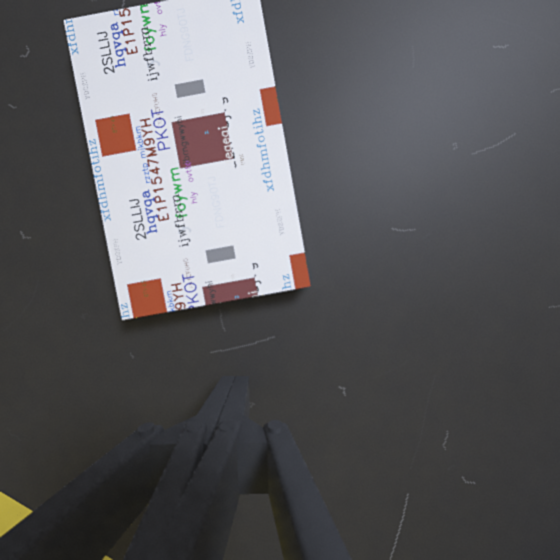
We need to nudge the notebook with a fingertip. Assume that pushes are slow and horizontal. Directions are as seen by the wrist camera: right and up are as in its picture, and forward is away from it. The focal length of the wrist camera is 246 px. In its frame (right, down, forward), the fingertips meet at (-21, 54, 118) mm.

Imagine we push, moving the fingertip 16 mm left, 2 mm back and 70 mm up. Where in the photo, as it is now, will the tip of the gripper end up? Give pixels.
(201, 245)

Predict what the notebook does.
It slides along with almost no turn.

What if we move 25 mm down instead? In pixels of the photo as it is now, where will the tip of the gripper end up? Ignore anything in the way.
(235, 444)
